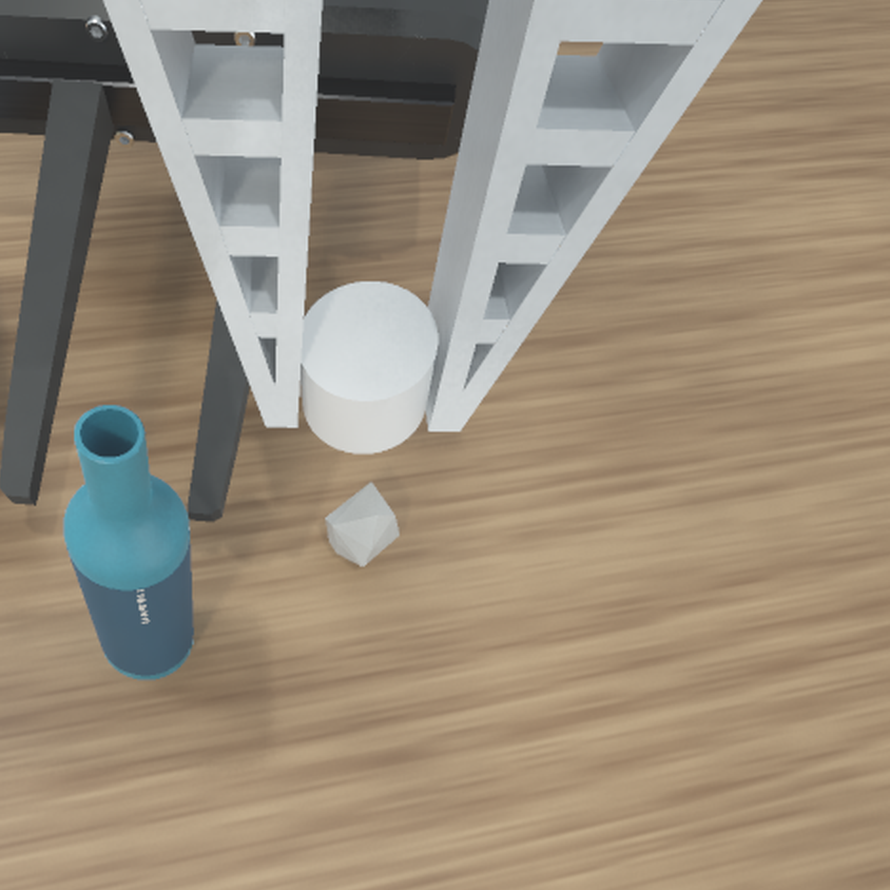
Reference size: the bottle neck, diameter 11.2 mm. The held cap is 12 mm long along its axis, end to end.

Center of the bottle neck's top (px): (109, 433)
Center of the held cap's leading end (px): (364, 399)
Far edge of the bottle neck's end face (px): (112, 404)
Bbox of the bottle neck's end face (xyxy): [73, 404, 144, 463]
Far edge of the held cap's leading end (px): (362, 346)
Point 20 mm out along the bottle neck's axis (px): (92, 340)
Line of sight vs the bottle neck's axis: 37°
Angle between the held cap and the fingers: 19°
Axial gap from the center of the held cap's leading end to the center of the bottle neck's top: 0.0241 m
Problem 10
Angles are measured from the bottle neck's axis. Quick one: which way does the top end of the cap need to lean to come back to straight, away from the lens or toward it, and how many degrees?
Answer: Away from the lens, 5°
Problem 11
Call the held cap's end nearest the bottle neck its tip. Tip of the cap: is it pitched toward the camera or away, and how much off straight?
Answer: Away, 5°
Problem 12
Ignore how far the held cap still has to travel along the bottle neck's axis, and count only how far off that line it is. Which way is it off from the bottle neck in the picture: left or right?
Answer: Right
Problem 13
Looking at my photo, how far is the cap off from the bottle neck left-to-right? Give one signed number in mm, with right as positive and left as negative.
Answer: +35.8 mm
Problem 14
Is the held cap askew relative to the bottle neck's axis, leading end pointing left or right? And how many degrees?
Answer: 10° right
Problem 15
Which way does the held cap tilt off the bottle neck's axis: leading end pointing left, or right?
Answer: Right
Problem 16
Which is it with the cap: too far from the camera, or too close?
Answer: Too close to the camera, 10.2 mm.
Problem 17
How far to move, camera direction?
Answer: 10.2 mm away from the camera.
